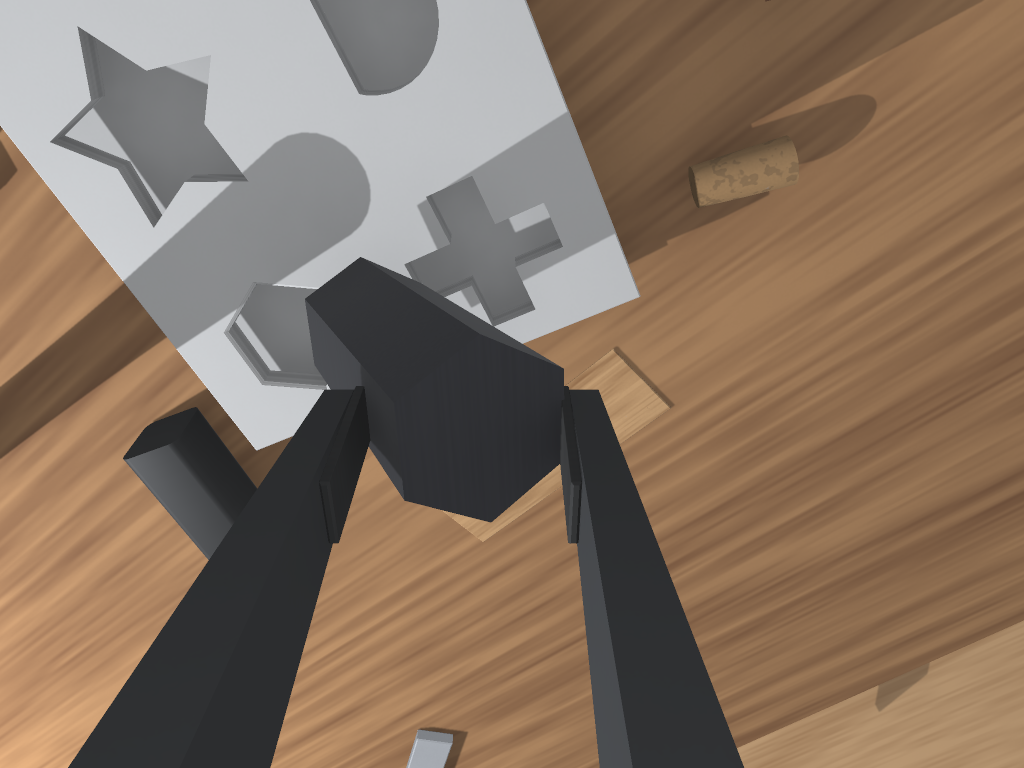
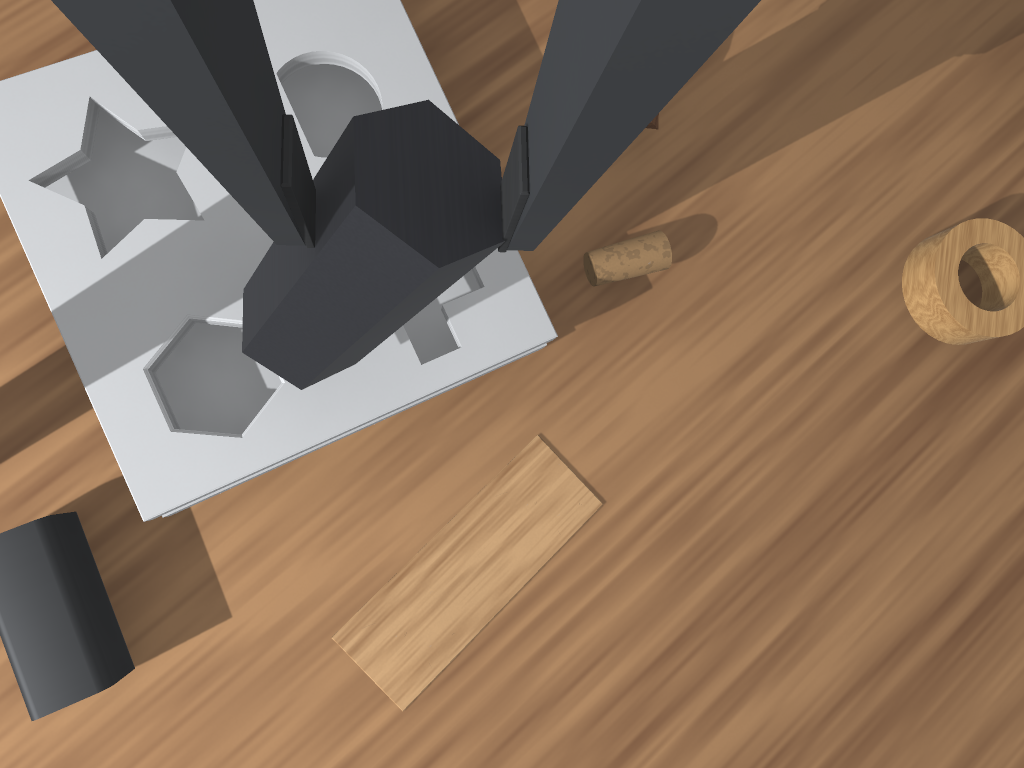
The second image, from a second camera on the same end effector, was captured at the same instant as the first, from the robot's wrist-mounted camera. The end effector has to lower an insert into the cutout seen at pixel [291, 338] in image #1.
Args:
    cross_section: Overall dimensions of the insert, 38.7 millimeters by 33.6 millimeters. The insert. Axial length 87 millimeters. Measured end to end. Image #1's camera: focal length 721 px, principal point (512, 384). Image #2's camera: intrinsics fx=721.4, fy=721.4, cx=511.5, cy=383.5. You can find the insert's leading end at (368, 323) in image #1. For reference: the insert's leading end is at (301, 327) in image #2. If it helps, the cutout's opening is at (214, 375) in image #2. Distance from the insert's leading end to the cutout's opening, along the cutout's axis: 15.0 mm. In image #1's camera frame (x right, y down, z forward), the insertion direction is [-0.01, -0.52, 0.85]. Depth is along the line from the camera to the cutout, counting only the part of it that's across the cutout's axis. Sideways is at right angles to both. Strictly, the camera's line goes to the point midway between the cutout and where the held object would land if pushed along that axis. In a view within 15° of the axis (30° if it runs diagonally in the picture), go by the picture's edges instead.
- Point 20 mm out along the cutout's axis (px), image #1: (275, 370)
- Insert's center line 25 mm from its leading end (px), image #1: (392, 345)
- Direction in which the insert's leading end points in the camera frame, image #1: [-0.42, -0.31, 0.85]
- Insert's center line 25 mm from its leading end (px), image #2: (329, 296)
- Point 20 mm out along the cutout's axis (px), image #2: (197, 367)
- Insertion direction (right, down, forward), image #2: [-0.15, 0.11, 0.98]
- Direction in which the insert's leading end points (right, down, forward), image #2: [-0.54, 0.28, 0.79]
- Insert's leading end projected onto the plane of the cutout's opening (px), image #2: (307, 336)
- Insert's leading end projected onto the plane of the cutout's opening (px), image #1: (375, 301)
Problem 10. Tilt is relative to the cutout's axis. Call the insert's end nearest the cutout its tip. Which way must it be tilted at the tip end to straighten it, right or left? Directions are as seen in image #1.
right
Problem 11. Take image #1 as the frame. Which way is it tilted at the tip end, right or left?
left
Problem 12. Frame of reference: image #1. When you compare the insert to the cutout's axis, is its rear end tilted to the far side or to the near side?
Near side
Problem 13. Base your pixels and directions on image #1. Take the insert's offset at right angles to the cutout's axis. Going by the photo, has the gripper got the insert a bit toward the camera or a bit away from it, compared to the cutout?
A bit toward the camera, 24.1 mm.
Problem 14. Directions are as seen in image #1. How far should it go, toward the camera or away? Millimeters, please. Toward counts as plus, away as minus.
-24.1 mm
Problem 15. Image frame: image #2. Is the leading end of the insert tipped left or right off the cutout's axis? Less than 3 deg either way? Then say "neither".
Left
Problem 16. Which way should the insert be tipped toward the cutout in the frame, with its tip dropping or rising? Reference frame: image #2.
rising
